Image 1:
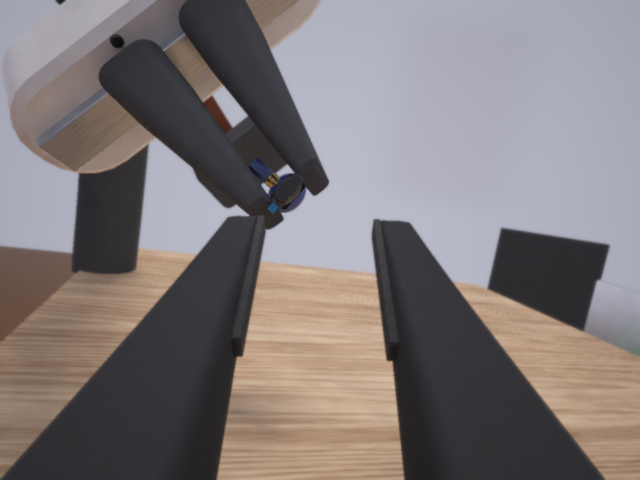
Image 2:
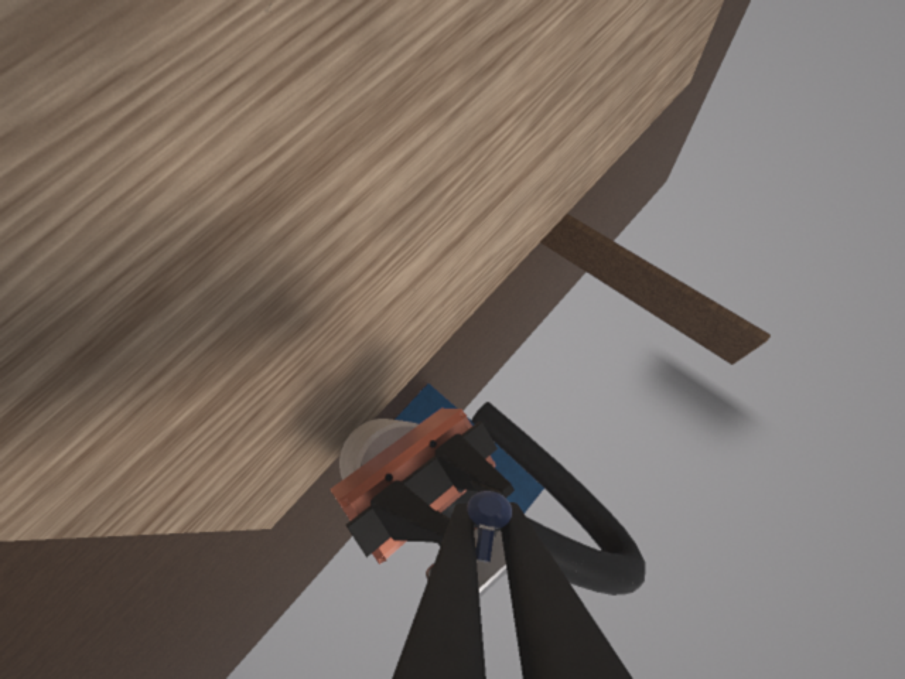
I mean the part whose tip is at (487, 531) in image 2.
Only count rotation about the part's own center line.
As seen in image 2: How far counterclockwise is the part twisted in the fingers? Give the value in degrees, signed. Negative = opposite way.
-11.9
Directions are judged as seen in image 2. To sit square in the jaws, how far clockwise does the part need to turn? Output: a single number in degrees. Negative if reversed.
-11.9
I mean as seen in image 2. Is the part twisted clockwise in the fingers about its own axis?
yes
